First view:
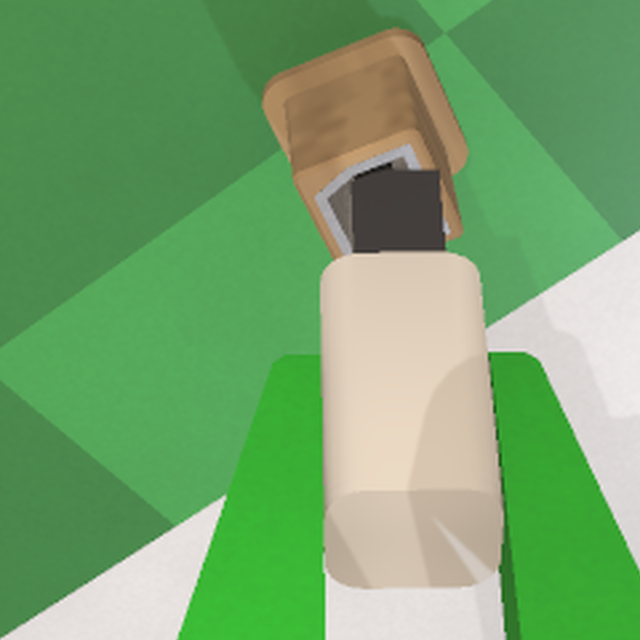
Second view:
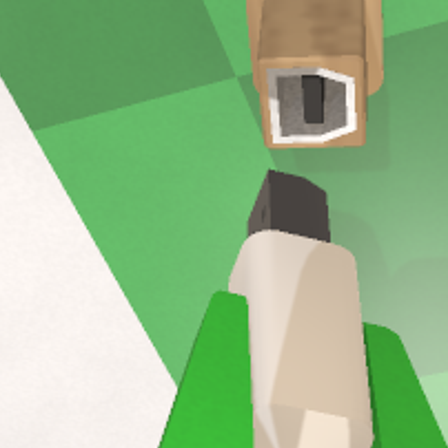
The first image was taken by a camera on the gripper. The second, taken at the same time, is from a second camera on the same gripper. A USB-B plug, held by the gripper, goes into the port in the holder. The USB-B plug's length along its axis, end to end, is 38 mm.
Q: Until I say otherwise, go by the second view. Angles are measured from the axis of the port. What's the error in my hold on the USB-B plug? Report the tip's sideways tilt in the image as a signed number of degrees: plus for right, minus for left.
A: -4°

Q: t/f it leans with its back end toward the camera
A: true

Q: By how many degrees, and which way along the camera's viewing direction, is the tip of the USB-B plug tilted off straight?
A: 2° away from the camera

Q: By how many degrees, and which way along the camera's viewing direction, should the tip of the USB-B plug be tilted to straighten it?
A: 2° toward the camera

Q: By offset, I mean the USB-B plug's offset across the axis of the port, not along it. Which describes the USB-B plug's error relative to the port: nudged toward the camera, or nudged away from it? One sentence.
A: It's nudged away from the camera.

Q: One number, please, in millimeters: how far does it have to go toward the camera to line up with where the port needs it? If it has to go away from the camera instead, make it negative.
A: +7 mm

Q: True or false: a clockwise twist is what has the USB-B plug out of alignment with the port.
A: True

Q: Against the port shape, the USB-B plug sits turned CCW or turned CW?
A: CW

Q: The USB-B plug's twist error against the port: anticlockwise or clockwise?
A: The twist error is clockwise.

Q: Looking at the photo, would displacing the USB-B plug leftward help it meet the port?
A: No

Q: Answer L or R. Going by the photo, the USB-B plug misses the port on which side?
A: L
